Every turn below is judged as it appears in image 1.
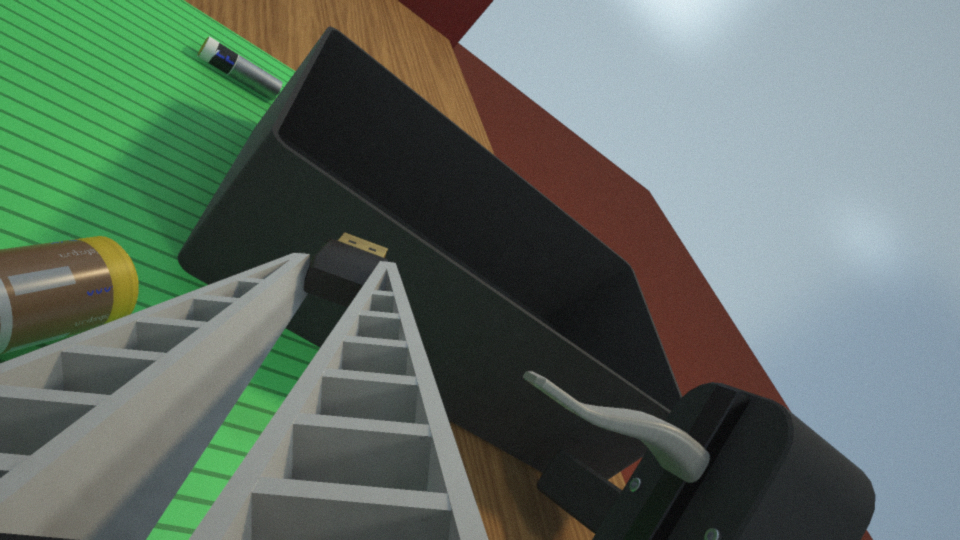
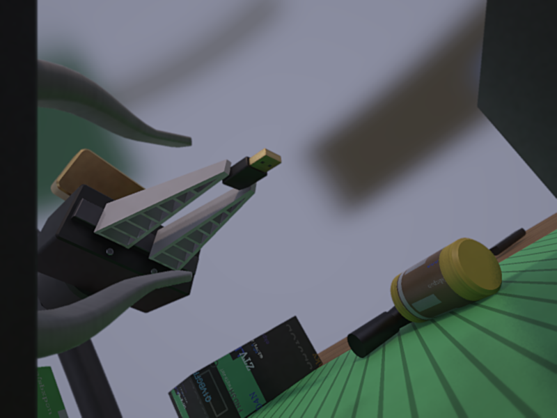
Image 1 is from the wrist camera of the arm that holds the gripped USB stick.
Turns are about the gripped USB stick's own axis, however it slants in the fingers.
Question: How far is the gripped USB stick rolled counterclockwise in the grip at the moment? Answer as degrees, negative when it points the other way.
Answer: -16

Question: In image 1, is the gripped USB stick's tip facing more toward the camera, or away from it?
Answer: Away

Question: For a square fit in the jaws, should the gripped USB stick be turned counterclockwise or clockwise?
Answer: Counterclockwise
